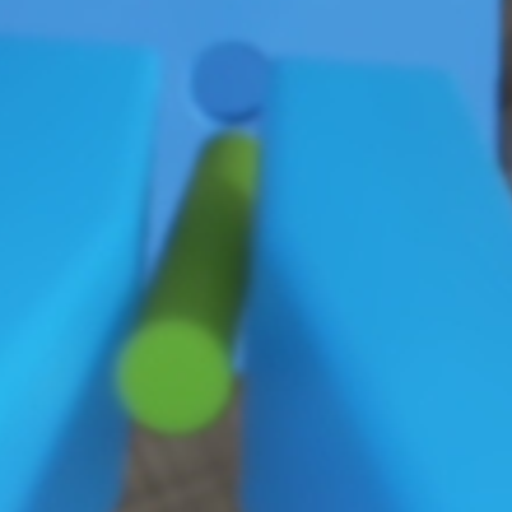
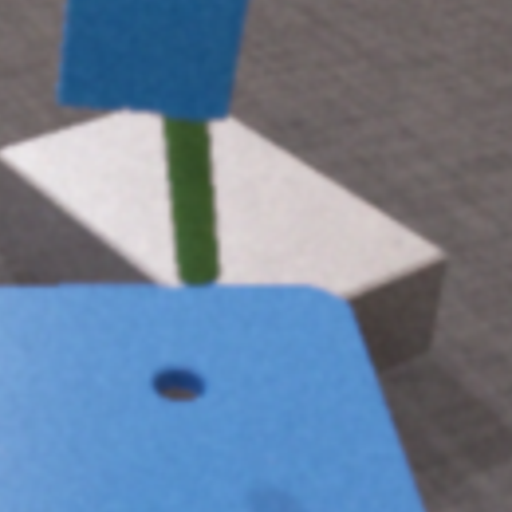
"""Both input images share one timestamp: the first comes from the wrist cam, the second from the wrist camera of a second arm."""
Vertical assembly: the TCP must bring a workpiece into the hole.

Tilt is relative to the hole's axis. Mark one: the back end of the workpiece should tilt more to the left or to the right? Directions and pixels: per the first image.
right
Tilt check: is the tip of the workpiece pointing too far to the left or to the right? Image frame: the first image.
right
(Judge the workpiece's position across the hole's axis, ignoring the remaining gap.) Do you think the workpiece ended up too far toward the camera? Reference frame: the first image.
No
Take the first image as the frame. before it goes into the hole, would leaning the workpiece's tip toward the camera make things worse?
no
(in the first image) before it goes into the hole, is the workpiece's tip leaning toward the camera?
no
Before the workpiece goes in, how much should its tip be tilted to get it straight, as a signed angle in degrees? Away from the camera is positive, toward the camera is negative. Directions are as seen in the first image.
-8°
